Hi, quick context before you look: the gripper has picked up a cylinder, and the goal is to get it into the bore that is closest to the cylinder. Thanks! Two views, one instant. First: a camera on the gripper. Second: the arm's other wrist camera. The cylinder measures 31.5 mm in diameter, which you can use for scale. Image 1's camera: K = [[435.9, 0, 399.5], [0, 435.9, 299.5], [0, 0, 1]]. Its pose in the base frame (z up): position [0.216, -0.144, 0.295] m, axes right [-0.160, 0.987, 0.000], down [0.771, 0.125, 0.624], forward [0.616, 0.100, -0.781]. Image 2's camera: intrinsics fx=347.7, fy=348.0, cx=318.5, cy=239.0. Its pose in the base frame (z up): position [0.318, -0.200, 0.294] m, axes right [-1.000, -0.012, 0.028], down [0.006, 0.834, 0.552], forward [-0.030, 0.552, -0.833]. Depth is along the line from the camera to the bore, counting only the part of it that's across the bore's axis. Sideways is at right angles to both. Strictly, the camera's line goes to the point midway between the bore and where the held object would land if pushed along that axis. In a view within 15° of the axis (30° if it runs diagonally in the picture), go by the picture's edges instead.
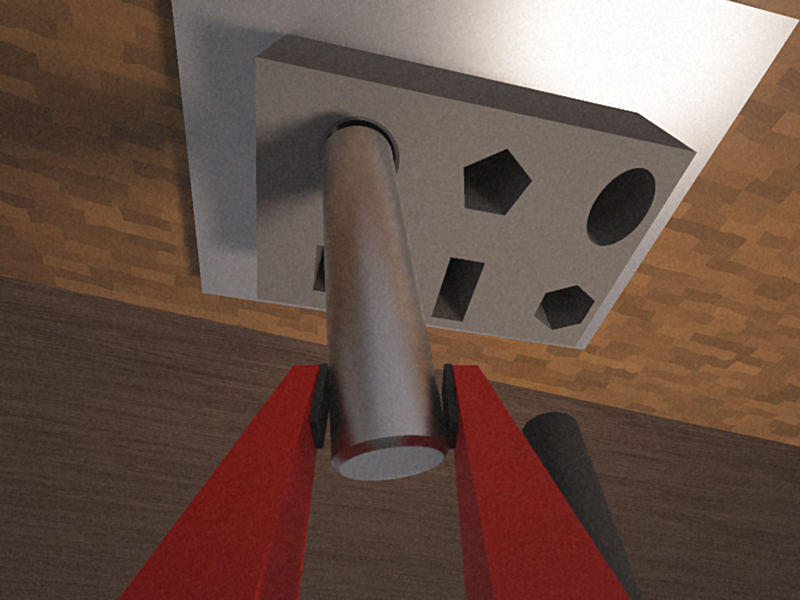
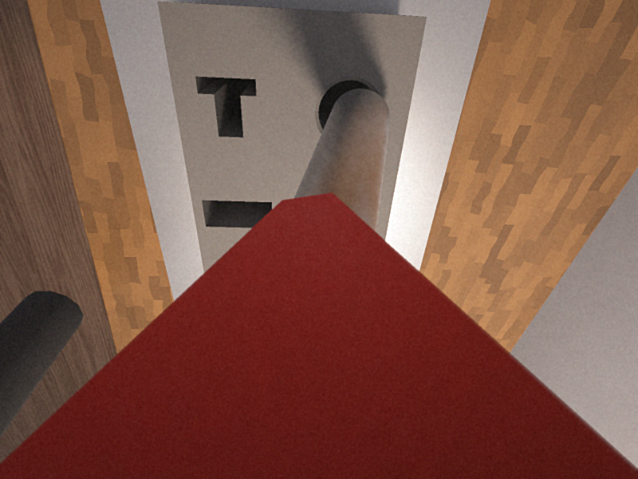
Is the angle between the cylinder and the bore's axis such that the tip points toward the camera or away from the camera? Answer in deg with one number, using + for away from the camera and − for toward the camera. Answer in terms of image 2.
-2

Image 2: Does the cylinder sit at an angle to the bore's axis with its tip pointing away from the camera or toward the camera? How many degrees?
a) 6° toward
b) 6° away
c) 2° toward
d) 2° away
c

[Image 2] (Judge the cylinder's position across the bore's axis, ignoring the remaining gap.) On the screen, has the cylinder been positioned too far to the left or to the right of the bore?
It has been positioned too far to the right.

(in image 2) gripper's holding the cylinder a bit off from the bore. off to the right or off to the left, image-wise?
to the right

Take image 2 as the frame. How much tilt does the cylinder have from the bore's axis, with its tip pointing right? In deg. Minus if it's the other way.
+16

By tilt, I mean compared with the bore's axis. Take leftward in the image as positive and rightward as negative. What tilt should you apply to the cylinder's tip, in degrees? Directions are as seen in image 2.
16°
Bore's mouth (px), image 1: [358, 158]
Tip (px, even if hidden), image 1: [356, 156]
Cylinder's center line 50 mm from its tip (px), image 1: [365, 235]
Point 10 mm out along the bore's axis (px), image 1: [357, 166]
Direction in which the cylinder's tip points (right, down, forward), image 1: [-0.13, -0.79, 0.59]
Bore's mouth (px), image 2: [349, 113]
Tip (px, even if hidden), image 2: [360, 117]
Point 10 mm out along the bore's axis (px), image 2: [350, 118]
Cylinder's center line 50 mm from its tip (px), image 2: [347, 165]
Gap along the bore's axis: 10.6 mm
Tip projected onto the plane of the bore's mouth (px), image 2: [358, 112]
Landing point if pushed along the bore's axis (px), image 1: [358, 147]
